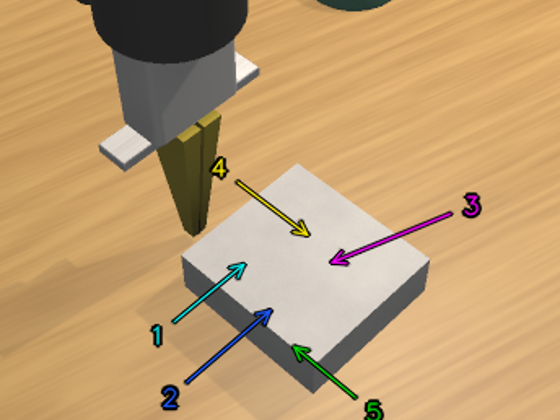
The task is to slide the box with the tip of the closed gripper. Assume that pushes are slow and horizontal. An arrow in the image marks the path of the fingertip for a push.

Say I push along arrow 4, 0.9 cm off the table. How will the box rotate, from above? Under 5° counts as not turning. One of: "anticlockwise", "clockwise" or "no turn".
clockwise
